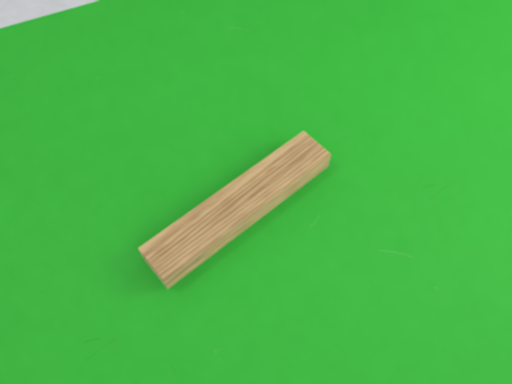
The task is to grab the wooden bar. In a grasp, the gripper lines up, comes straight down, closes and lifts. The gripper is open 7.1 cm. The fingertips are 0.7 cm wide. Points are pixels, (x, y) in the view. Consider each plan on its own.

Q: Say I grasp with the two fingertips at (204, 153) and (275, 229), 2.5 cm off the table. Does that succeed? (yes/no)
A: no

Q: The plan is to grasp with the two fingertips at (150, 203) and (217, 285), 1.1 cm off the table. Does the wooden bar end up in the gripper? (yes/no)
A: yes

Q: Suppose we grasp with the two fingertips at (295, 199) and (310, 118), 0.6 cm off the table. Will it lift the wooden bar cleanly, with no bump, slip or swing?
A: No
